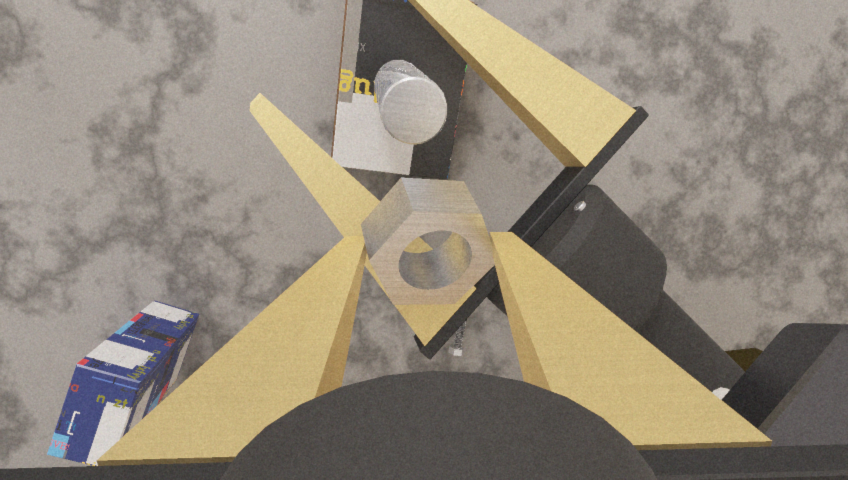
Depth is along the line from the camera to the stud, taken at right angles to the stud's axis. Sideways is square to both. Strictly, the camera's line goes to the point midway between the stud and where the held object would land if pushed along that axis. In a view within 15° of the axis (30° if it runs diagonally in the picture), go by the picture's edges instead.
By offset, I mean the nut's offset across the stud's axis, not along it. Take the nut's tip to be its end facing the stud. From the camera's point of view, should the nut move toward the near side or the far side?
Toward the near side.
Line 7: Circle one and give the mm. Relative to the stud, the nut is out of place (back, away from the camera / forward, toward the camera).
Back, away from the camera, 37.1 mm
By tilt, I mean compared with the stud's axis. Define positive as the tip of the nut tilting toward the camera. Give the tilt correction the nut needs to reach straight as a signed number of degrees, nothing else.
-16.7
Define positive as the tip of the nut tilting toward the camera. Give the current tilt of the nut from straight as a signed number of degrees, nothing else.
16.7
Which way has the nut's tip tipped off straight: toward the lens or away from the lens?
Toward the lens, by 16.7°.
